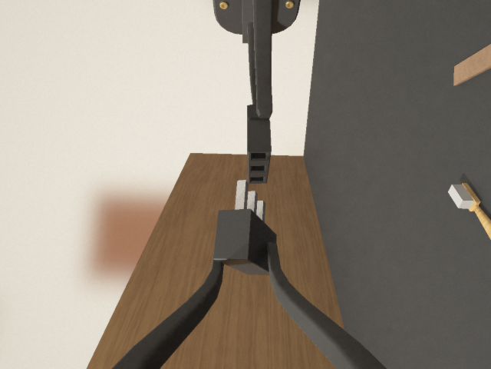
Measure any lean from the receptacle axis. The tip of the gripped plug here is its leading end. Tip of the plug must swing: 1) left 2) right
1
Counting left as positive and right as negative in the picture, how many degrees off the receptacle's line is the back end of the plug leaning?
5°
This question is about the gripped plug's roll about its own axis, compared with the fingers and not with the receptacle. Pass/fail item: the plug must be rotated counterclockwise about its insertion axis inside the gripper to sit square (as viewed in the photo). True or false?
False
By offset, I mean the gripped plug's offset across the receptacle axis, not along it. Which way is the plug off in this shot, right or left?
It's off to the left.
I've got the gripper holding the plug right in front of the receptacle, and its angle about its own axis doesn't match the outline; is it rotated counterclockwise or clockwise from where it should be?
It's rotated 19° counterclockwise from where it should be.
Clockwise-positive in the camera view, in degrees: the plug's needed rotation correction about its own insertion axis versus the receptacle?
19°
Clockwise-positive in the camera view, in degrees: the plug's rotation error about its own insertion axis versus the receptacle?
-19°
